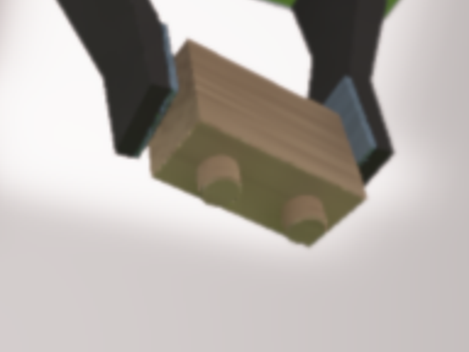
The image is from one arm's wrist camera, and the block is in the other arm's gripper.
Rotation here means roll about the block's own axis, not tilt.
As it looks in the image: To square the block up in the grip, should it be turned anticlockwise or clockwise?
Anticlockwise
